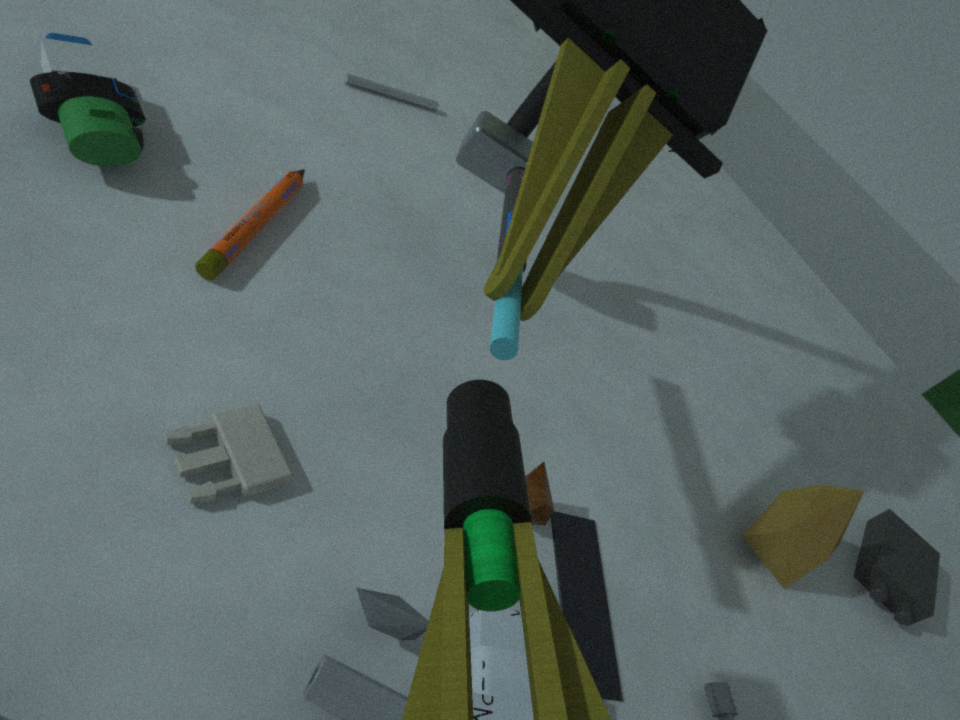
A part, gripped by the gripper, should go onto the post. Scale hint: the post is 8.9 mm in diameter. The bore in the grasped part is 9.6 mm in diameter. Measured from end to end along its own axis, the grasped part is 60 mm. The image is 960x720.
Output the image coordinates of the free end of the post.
(503, 349)

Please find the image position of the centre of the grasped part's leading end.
(478, 403)

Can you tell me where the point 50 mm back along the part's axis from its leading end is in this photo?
(490, 555)

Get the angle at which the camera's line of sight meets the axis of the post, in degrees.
37°

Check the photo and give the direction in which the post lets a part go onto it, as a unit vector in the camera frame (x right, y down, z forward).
[0.08, -0.62, 0.78]

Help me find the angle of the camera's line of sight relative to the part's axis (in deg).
41°

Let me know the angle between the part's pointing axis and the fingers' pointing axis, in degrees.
8°

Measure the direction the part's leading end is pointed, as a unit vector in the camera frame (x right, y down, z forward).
[-0.05, -0.62, 0.79]

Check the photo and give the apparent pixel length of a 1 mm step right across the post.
3.2

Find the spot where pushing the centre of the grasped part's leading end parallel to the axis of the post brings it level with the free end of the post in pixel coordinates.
(486, 339)

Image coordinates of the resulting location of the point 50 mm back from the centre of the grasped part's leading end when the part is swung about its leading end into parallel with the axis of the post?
(459, 556)

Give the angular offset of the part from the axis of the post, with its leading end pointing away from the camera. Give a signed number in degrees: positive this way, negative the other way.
+1

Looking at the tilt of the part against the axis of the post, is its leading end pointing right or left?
left

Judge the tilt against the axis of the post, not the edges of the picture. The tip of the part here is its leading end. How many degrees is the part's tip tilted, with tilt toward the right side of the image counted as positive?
-8°

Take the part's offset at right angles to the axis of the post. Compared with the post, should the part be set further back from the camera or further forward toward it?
Further back

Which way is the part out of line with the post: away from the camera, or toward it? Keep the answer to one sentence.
It is out of line toward the camera.

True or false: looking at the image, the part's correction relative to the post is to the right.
True
